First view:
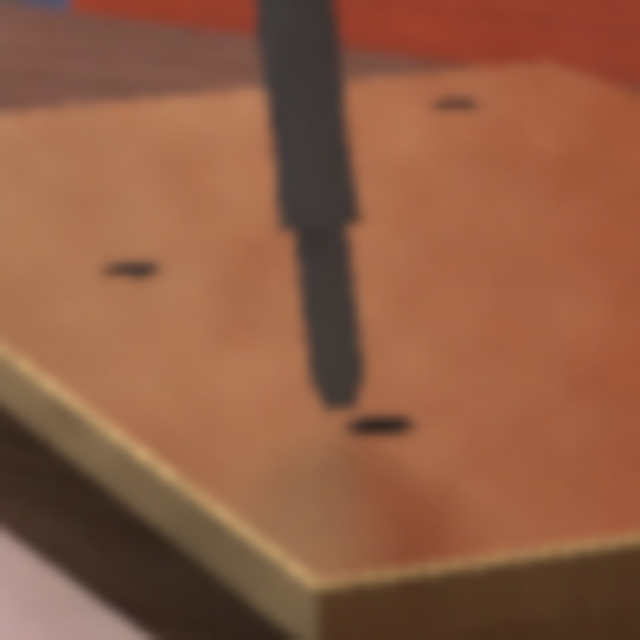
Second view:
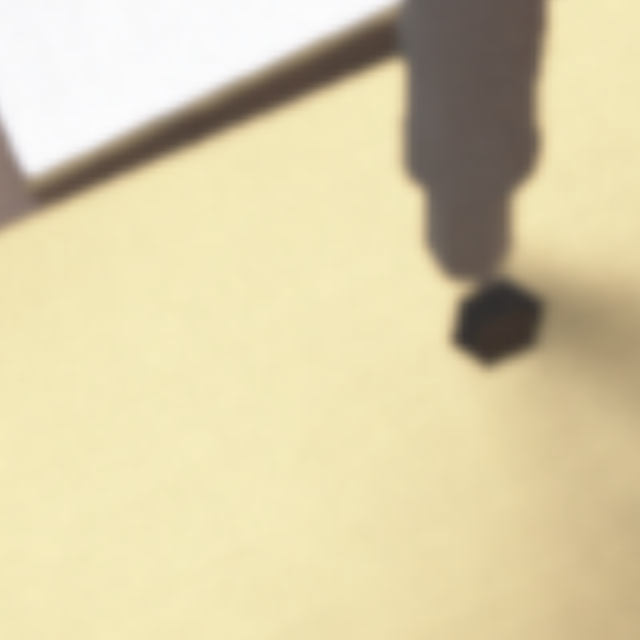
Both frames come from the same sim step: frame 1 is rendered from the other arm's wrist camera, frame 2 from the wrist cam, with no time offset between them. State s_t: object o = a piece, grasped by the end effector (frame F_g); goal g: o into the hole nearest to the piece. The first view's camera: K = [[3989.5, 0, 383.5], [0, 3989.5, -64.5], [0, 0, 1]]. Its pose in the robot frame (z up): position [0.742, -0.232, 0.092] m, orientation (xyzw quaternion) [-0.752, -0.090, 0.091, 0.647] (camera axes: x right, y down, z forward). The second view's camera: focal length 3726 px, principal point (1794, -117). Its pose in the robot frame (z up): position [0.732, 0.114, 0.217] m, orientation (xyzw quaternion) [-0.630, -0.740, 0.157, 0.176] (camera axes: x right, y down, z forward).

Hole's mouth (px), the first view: (380, 425)
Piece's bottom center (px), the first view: (341, 410)
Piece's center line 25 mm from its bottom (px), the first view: (302, 71)
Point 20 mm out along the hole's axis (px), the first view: (374, 159)
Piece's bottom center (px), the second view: (468, 267)
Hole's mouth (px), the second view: (497, 322)
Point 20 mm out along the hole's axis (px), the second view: (401, 187)
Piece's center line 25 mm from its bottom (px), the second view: (473, 43)
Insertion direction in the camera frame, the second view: [-0.06, 0.45, 0.89]
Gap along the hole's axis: 1.6 mm
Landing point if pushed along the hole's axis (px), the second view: (475, 277)
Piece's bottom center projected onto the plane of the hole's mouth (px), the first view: (341, 431)
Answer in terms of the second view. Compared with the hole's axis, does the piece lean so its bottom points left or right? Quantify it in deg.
Left, 13 degrees
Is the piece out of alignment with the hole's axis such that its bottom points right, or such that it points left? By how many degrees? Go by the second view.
Left, 13 degrees
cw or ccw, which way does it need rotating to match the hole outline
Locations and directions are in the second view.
ccw
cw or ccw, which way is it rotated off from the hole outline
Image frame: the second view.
cw
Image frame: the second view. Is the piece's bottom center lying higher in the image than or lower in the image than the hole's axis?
Higher
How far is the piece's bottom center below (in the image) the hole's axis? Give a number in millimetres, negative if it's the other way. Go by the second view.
-2.6
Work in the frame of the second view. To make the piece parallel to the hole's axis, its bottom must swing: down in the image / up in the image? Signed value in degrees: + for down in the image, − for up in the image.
-7
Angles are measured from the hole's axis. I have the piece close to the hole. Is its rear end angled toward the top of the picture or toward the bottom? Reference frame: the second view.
Top
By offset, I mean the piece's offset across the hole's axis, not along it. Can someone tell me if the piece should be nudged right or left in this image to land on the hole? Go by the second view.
It should be nudged right.
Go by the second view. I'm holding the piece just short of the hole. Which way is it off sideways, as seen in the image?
Left.
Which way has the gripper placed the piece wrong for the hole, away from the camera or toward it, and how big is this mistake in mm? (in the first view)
Toward the camera, 1.3 mm.
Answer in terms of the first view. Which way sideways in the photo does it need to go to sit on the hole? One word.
right
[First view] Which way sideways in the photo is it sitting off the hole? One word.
left
